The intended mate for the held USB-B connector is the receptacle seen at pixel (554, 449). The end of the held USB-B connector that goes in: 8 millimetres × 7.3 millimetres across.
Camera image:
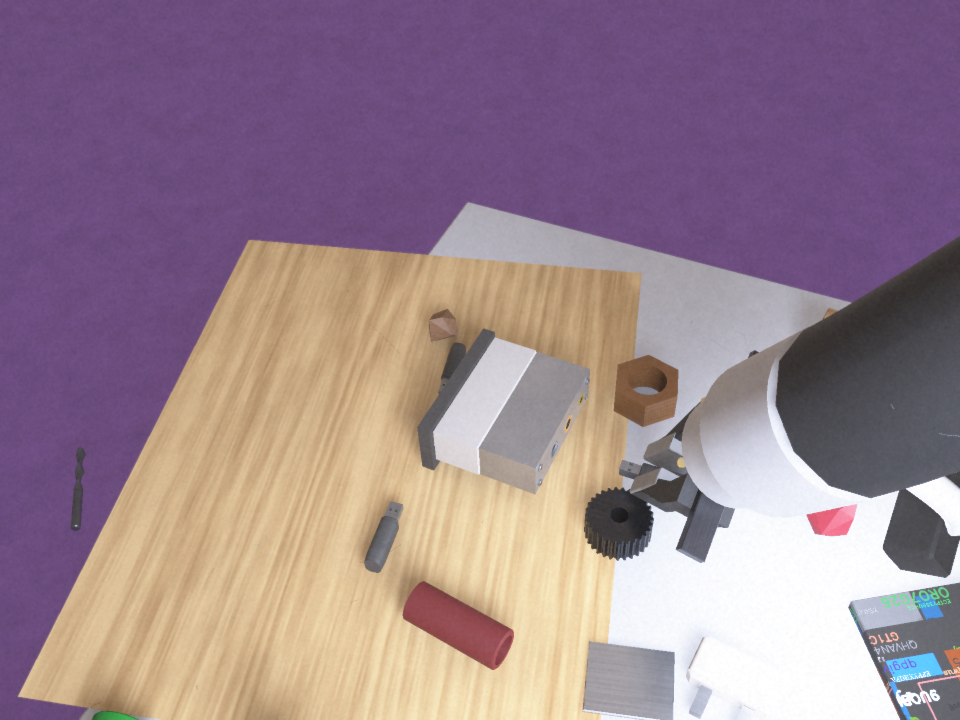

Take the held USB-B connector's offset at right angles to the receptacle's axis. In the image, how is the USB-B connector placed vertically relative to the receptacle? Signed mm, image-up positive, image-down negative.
+3.3 mm
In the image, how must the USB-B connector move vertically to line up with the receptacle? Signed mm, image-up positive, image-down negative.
-3.3 mm
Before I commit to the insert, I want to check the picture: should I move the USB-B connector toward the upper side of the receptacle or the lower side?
Move it toward the lower side in the picture.
